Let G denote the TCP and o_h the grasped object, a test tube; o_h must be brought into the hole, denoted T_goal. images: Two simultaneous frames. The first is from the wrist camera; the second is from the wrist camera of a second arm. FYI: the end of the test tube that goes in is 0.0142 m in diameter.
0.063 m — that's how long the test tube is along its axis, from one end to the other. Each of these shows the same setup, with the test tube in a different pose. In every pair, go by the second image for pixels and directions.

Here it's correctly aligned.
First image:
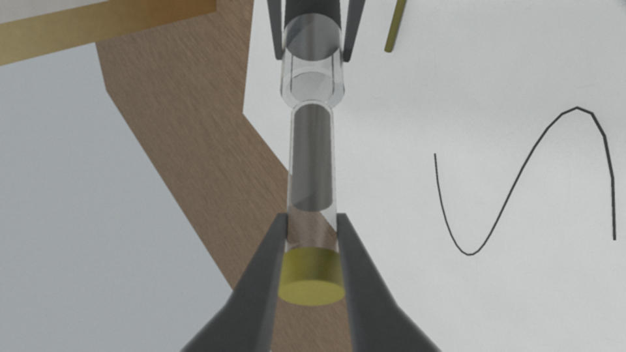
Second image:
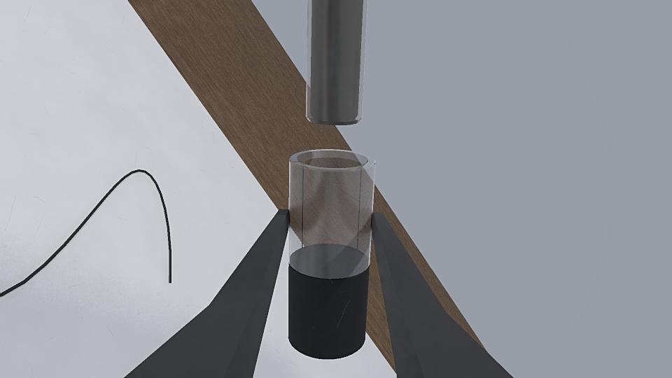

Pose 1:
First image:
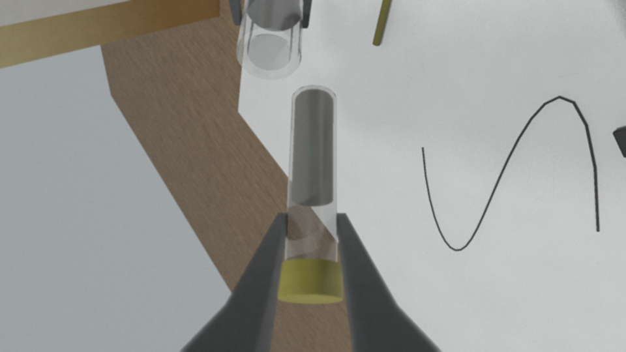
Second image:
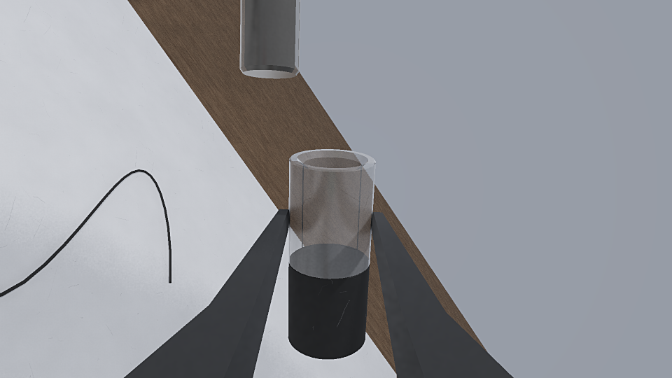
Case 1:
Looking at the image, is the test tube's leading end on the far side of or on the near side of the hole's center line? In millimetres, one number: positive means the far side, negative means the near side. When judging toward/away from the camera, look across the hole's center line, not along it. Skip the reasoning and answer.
-1.1

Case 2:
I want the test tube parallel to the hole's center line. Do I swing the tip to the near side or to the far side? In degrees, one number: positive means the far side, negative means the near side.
14
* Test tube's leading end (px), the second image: (269,74)
